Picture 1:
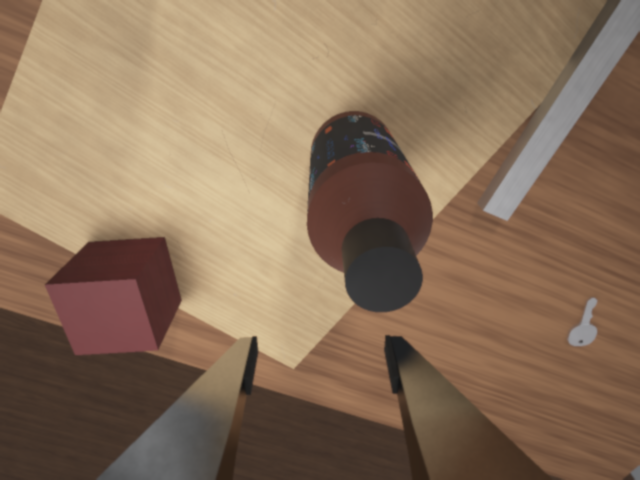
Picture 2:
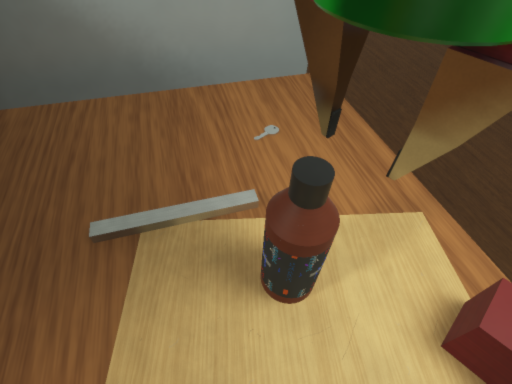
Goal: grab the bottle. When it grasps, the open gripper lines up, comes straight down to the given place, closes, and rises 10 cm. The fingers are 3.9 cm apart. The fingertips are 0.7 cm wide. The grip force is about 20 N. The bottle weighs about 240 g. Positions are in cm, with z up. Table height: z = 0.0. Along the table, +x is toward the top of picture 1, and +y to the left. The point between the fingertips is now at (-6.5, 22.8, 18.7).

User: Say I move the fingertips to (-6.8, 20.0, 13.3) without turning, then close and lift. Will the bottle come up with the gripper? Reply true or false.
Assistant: false

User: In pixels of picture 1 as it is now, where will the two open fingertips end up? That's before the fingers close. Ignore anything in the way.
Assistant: (340, 262) and (433, 261)

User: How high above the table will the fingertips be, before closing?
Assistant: 13.3 cm

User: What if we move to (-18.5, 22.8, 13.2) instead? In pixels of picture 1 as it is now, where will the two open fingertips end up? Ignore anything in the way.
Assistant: (284, 445) and (355, 444)

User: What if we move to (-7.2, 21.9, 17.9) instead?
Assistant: (288, 342) and (406, 341)
